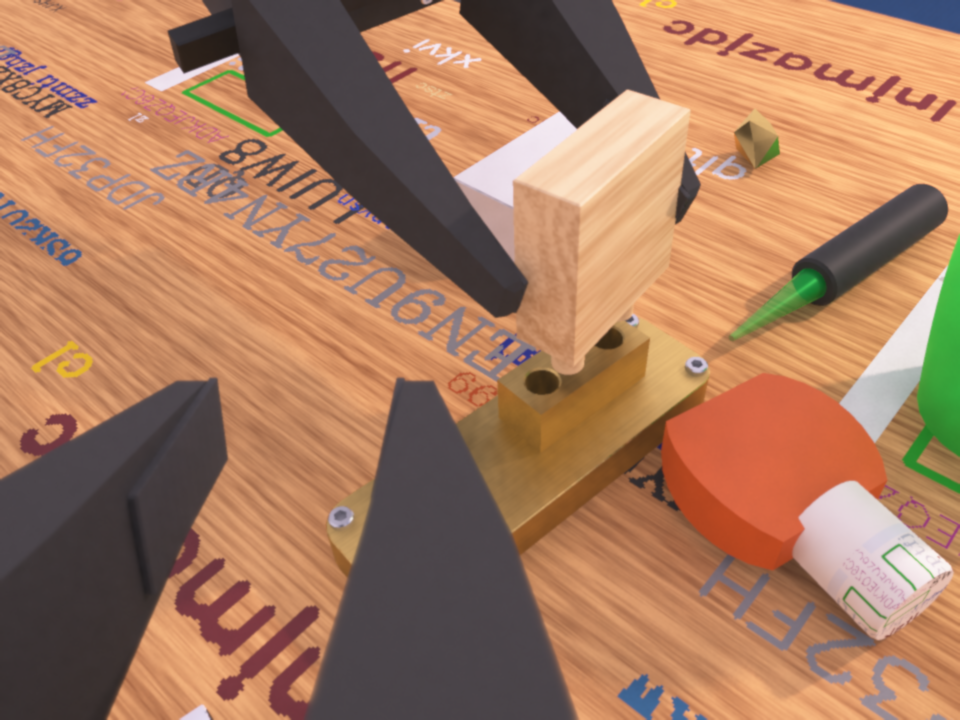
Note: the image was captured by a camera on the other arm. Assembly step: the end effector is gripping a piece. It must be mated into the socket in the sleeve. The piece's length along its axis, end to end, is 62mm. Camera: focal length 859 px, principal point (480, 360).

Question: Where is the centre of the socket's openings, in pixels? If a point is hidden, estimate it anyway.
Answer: (575, 358)
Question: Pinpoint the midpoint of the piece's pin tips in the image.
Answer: (593, 337)
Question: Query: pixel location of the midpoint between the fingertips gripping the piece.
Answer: (603, 254)
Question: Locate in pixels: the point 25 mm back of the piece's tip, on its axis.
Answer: (597, 267)
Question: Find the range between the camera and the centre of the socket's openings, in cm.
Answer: 24.0 cm
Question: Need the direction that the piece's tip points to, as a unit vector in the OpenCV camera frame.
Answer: [0.05, 0.70, 0.71]
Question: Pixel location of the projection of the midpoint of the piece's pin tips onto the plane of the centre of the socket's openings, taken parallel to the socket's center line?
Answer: (592, 348)
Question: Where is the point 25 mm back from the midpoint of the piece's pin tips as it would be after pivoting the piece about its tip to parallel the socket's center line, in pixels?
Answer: (598, 267)
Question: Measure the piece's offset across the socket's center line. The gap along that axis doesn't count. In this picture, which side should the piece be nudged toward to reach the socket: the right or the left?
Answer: It should be nudged toward the left.
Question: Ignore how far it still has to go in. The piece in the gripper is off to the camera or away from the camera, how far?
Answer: Away from the camera, 4.5 mm.
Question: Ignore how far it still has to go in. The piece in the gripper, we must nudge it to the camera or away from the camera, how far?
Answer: To the camera, 4.5 mm.
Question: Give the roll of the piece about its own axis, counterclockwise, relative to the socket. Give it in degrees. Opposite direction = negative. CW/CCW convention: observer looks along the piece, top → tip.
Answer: 11
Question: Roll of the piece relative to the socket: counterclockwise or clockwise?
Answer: counterclockwise
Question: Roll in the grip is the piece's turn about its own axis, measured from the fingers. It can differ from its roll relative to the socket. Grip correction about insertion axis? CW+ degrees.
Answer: +18°
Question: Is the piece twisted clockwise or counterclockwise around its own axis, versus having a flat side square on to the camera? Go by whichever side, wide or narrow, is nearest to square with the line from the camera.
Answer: clockwise
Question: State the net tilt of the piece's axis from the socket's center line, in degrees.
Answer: 0
